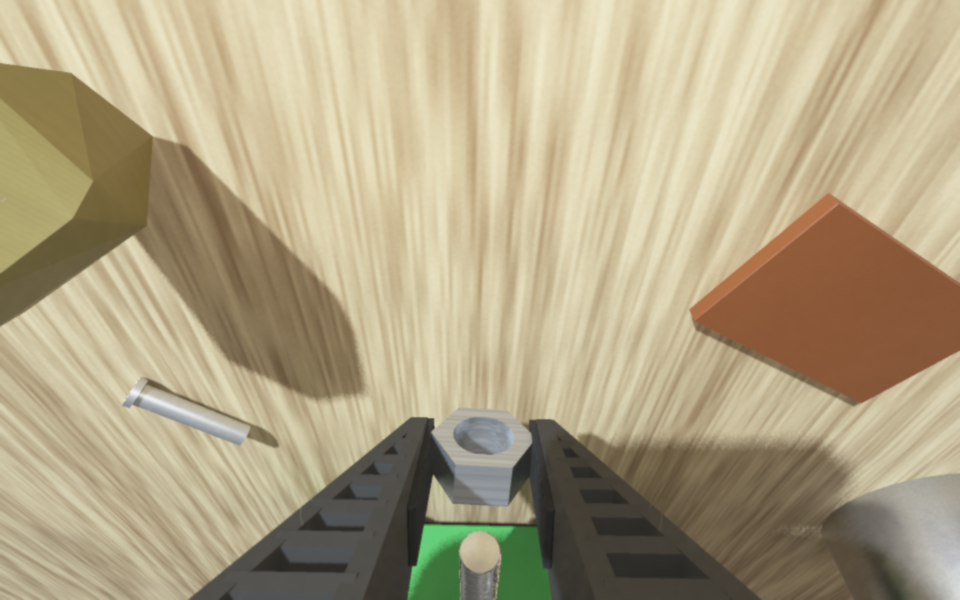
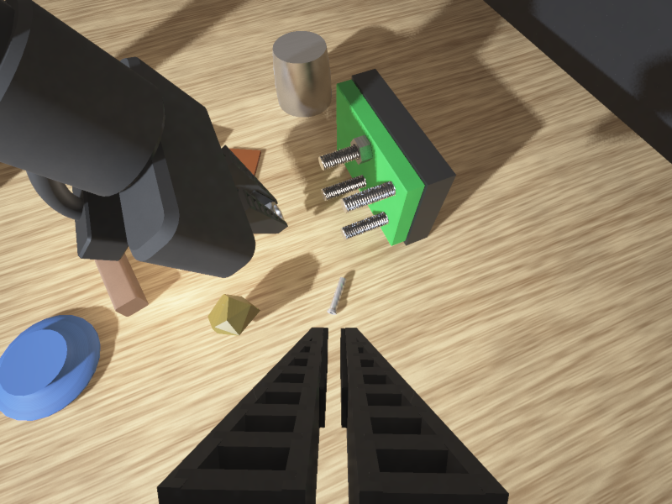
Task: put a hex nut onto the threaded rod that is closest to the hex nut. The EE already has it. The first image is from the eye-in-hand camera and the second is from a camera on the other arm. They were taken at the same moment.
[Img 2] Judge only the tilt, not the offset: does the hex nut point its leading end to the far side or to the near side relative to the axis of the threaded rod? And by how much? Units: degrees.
Near side, 19°
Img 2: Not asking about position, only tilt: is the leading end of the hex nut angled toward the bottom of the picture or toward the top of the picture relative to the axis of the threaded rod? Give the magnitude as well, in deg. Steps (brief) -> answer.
Leading end at [278, 211]
10 mm back along its center line: [268, 216]
If it were straight, that would be at [267, 215]
The difference has a component of 1.8 px toward the bottom of the picture
At about 1.14 px/mm, that's 1.8 / 1.14 = 1.6 mm
Its rear end leans asin(1.6 / 10) = 9° that way, so its leading end points toward the top of the picture
=> Up, 9°
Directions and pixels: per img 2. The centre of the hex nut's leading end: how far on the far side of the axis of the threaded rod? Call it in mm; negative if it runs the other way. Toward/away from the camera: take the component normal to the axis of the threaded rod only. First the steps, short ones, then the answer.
Img 2: leading end at [278, 211], threaded rod at [323, 194]
Img 1: leading end at [480, 473], threaded rod at [480, 551]
Let g be the gap along the axis, d the offset away from img 2's camera, and s the offset downward in img 2
s ≈ 0.6 mm
In img 2 it looks 42.7 mm out along the axis: 0.98 g + 0.19 d = 42.7
In img 1 it looks 15.3 mm out along the axis: 0.35 g + 0.78 d + 0.52 s = 15.3
Solving: g = 43.6 mm, d = -0.4 mm
=> -0.4
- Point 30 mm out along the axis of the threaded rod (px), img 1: [482, 501]
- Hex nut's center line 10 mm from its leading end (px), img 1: [483, 435]
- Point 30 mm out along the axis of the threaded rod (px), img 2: [292, 205]
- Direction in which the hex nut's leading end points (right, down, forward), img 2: [0.88, -0.45, -0.18]
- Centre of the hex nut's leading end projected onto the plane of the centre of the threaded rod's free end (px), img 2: [323, 195]
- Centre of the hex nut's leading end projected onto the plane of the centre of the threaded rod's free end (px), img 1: [477, 551]
